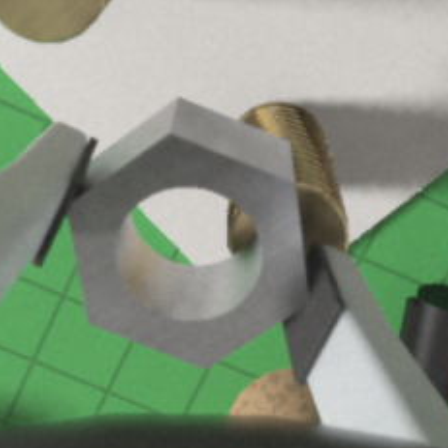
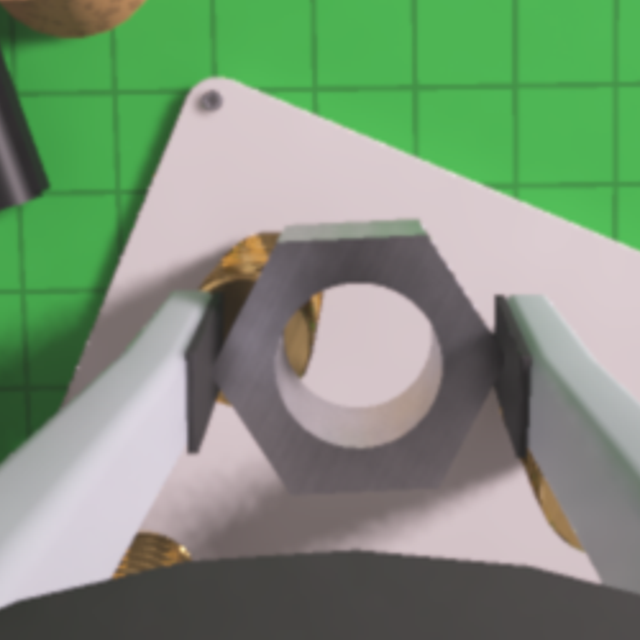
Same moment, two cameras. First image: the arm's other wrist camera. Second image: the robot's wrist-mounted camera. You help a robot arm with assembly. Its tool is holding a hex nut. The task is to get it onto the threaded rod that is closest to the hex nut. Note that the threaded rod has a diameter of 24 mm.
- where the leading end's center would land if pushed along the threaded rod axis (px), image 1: [195, 205]
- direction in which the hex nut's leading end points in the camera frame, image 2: [0.00, -0.07, 1.00]
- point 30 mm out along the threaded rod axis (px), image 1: [297, 322]
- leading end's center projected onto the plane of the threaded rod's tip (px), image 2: [357, 334]
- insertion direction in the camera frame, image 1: [0.06, -0.27, 0.96]
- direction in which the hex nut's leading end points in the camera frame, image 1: [0.06, -0.28, 0.96]
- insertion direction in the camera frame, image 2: [0.00, -0.08, 1.00]
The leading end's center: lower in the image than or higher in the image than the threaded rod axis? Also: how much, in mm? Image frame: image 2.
higher, 1.4 mm
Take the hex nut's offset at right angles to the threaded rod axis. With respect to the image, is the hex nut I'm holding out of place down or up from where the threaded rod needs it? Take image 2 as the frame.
up
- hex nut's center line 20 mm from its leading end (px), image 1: [188, 254]
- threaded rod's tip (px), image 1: [288, 240]
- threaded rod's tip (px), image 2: [244, 342]
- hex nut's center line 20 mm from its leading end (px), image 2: [358, 365]
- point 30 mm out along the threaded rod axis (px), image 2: [221, 394]
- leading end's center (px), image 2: [357, 335]
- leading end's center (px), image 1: [194, 206]
